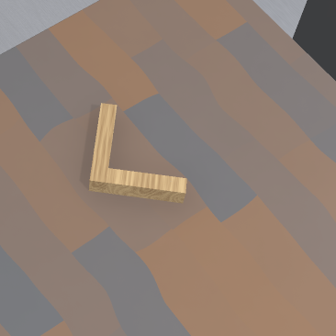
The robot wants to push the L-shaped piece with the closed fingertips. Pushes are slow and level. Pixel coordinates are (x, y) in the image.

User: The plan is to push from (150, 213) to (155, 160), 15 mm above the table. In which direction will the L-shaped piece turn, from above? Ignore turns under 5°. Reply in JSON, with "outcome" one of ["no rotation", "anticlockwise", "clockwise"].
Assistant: {"outcome": "anticlockwise"}
